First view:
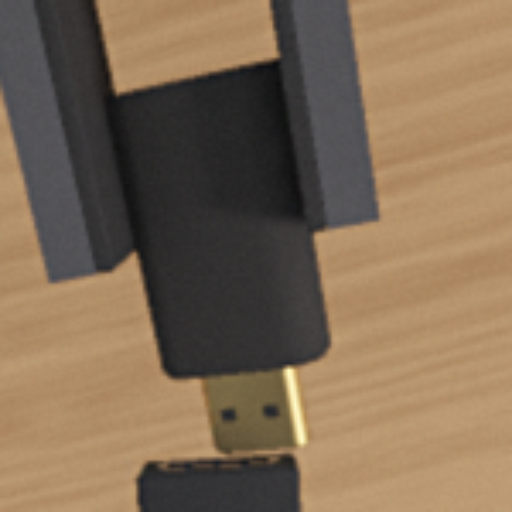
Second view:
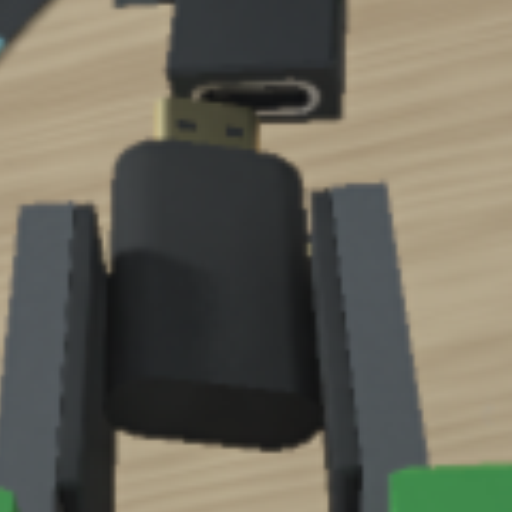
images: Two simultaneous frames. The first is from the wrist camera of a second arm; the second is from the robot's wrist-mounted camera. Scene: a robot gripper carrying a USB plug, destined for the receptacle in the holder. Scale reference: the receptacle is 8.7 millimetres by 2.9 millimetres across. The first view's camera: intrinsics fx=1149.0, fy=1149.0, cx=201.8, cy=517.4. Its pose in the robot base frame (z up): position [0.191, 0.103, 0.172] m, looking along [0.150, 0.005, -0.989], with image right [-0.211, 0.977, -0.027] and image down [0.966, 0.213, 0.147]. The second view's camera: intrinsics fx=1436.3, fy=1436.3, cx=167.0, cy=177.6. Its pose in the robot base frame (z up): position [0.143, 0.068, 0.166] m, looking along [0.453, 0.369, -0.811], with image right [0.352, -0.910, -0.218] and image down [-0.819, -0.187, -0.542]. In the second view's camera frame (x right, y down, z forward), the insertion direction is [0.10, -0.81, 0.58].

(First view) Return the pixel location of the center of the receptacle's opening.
(217, 462)
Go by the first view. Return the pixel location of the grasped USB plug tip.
(262, 447)
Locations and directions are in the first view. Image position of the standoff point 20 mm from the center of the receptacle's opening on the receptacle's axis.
(201, 212)
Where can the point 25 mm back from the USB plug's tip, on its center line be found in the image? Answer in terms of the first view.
(201, 131)
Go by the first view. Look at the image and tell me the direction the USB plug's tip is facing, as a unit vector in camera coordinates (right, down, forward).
[0.20, 0.92, 0.34]
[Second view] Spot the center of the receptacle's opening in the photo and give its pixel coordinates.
(254, 98)
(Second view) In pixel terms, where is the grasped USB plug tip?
(206, 111)
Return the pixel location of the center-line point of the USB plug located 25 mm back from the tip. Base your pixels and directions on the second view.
(212, 367)
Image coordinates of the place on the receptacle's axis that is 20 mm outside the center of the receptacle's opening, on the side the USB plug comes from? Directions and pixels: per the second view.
(236, 321)
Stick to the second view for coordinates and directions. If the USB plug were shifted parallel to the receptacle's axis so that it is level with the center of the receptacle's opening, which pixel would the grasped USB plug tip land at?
(207, 100)
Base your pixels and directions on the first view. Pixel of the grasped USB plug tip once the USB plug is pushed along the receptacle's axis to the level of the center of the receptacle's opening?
(263, 460)
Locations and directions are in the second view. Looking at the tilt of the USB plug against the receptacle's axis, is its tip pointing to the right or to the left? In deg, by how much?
Left, 5 deg
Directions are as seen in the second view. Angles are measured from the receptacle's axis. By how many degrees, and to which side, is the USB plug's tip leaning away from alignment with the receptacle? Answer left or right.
5 degrees, left
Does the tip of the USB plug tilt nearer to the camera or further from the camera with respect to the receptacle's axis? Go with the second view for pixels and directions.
Further
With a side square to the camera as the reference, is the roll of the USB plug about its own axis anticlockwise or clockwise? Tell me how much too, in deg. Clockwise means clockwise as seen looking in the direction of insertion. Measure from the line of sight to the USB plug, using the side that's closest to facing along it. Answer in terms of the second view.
Clockwise, 13 deg
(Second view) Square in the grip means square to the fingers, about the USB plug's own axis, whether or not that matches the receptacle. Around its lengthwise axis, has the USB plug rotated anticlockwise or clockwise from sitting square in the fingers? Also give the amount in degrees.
Clockwise, 15 deg
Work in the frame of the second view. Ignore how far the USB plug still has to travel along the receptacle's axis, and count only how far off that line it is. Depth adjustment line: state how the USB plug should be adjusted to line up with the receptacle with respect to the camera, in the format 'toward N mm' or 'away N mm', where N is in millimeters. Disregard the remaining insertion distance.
toward 0.8 mm
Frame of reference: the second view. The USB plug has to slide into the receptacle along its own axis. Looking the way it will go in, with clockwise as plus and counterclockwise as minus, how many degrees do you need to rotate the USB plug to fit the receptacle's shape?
-21°
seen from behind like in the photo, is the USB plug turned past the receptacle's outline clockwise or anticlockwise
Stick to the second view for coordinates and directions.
clockwise
